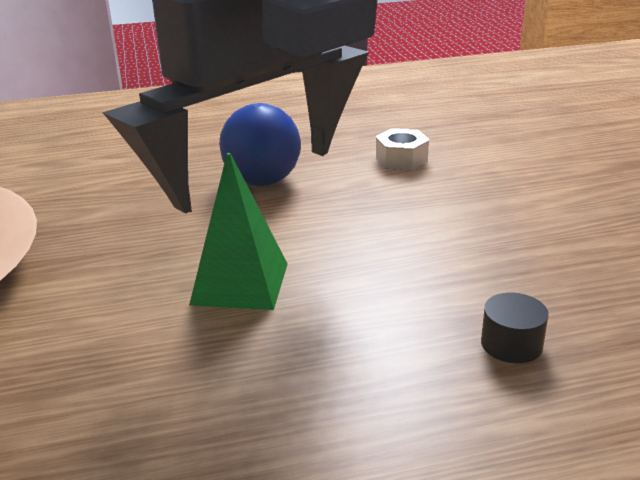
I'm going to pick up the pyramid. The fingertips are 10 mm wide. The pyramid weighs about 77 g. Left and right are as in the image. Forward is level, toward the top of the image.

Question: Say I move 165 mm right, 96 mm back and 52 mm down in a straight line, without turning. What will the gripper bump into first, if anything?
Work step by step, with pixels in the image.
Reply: Path of the gripper's tip: (256, 179) to (562, 342)
Height above the table: 67 mm to 14 mm
Nothing is in the way.
Answer: Nothing
